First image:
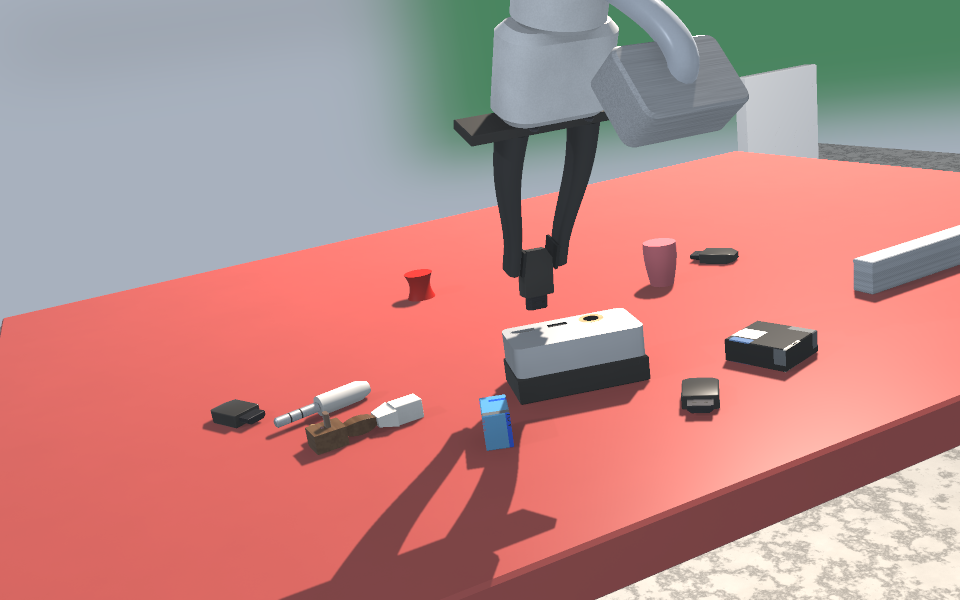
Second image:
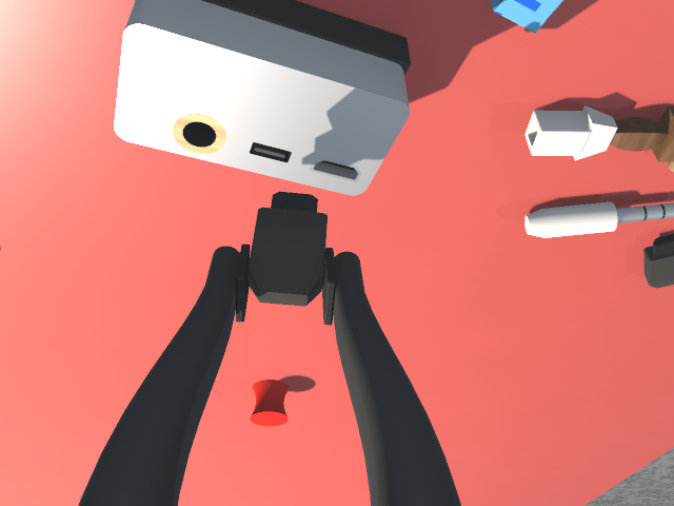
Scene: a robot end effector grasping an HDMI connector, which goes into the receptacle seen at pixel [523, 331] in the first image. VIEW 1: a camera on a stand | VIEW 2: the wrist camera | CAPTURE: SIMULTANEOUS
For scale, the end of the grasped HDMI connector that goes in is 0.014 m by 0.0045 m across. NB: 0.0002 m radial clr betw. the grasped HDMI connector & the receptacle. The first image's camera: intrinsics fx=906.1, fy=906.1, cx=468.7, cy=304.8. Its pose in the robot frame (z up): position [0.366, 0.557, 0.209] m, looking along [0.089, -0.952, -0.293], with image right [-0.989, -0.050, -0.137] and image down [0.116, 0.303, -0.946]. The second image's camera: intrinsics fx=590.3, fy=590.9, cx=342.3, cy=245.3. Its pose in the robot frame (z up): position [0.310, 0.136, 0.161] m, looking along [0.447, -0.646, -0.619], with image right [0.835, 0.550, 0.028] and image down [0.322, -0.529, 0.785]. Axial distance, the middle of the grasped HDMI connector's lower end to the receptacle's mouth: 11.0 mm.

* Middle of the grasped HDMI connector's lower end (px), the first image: (537, 308)
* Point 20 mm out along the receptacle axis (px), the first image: (519, 300)
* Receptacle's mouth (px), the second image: (336, 169)
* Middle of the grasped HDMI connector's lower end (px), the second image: (295, 197)
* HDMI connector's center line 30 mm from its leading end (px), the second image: (286, 275)
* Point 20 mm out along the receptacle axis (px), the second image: (338, 216)
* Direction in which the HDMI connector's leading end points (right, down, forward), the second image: [0.03, -0.77, 0.63]
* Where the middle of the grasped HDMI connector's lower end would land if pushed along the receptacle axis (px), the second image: (296, 172)
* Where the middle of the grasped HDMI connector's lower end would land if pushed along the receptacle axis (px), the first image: (539, 324)
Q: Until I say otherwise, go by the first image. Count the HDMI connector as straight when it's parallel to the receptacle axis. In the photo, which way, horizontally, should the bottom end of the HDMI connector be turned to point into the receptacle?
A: Right
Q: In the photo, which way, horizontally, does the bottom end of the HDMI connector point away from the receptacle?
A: Left
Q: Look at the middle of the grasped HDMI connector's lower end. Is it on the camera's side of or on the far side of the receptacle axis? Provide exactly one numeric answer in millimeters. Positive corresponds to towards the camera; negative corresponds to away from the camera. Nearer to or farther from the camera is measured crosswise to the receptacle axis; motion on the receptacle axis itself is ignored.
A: -8
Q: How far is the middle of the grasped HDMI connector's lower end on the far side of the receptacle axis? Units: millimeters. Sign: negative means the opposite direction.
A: +8
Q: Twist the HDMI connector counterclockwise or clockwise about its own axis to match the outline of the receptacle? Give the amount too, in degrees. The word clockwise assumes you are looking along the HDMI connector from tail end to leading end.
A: Clockwise, 15 degrees
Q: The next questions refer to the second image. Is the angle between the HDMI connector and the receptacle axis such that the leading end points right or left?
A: Right
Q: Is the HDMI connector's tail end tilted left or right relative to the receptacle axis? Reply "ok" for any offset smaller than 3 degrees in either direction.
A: Left
